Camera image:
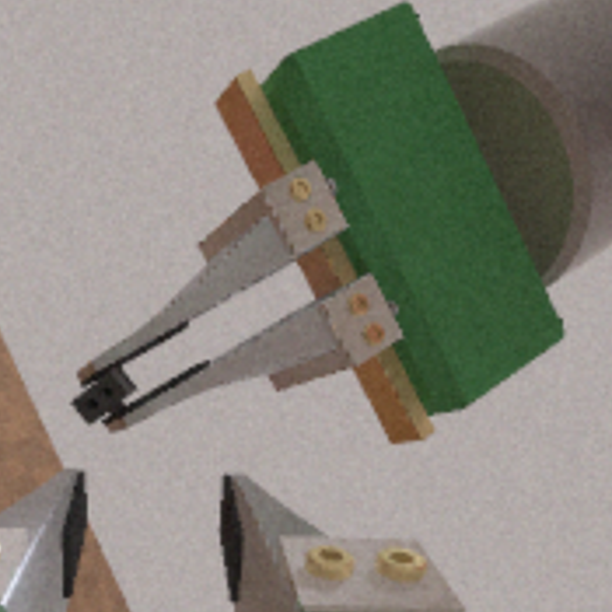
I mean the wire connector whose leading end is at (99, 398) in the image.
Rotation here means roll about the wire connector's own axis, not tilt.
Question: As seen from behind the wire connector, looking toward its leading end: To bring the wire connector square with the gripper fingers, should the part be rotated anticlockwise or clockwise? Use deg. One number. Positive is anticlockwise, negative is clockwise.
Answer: 8
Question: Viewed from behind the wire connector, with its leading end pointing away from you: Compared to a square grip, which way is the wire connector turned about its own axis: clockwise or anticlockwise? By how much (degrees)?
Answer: 8 degrees clockwise
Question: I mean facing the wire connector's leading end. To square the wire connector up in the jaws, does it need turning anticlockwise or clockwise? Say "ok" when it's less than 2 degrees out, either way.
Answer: Clockwise
